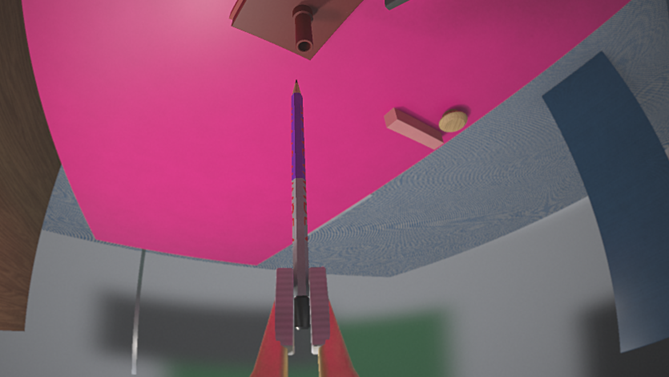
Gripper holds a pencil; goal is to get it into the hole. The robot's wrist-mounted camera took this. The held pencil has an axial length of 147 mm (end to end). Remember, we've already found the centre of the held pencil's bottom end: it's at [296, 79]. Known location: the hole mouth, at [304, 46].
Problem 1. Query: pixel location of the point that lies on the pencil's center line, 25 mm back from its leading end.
[297, 107]
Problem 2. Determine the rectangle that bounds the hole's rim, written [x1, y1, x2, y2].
[298, 42, 310, 51]
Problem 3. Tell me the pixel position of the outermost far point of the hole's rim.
[304, 51]
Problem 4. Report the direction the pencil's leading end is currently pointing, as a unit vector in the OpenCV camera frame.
[-0.02, -0.89, 0.46]
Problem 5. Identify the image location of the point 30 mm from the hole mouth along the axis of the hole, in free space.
[306, 73]
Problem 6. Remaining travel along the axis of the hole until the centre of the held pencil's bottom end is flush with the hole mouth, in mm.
32.5 mm
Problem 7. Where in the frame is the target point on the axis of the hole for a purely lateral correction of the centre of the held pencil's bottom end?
[306, 76]
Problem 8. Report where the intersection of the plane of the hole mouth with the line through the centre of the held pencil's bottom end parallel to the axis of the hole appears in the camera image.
[295, 50]
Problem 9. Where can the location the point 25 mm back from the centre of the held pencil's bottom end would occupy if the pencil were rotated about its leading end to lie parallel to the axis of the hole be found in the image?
[297, 107]
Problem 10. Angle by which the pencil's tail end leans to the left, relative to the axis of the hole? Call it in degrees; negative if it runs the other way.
0.1
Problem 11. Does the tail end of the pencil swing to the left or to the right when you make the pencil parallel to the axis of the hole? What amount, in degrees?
right, 0.1°
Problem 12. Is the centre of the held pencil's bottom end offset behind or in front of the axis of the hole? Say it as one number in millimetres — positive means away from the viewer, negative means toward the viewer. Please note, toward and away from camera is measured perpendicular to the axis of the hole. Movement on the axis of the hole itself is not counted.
3.0
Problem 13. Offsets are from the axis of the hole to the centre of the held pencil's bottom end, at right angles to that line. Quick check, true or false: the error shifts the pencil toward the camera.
False
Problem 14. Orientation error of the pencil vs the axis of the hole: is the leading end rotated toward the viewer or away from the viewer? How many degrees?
0.0°
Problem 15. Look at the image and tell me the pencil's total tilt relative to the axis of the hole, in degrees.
0.1°
